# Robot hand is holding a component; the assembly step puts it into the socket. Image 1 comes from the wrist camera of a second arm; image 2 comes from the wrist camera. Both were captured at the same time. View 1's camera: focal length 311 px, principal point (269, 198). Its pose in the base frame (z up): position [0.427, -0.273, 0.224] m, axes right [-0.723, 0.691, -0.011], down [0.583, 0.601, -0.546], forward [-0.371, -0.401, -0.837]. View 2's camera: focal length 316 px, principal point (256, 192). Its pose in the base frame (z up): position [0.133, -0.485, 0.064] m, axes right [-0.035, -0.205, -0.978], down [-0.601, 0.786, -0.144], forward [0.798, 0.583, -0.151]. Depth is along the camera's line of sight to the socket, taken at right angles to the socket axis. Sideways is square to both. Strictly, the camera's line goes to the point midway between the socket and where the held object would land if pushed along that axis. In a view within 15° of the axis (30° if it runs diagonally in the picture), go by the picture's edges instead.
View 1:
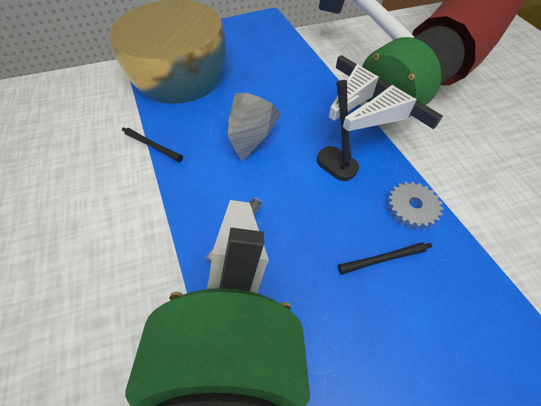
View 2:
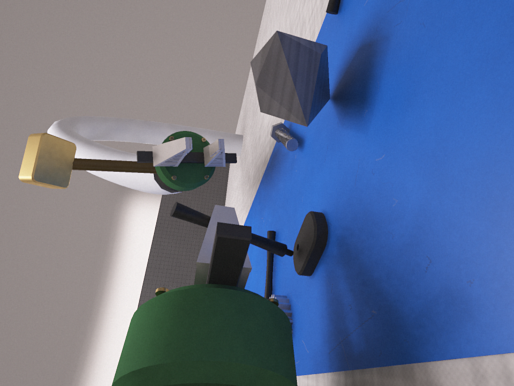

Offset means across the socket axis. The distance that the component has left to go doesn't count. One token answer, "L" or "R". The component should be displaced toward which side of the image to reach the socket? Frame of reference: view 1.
L
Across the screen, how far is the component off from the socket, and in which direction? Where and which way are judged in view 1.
4.0 mm to the right
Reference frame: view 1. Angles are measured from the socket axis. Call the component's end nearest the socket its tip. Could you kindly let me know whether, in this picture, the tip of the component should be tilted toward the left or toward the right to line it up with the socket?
The tip should be tilted toward the left.
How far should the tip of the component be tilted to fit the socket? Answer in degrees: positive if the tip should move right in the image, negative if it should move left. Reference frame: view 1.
-17°
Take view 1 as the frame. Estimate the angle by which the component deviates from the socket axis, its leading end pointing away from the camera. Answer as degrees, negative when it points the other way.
-13
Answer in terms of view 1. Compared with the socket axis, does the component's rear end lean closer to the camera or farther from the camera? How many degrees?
13° farther
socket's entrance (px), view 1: (342, 167)
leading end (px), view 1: (347, 165)
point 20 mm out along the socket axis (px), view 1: (346, 152)
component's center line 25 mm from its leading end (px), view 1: (345, 140)
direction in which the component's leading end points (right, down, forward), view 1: [0.21, 0.76, 0.61]
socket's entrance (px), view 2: (297, 247)
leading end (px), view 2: (291, 253)
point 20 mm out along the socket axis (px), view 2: (264, 243)
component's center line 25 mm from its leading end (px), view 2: (256, 240)
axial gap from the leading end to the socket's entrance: 3.1 mm
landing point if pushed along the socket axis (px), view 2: (296, 254)
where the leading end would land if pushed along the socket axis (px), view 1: (346, 168)
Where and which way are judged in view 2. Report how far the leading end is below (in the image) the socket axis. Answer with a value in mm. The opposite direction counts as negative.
4.1
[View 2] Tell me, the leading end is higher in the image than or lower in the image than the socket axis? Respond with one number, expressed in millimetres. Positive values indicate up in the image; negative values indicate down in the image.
-4.1
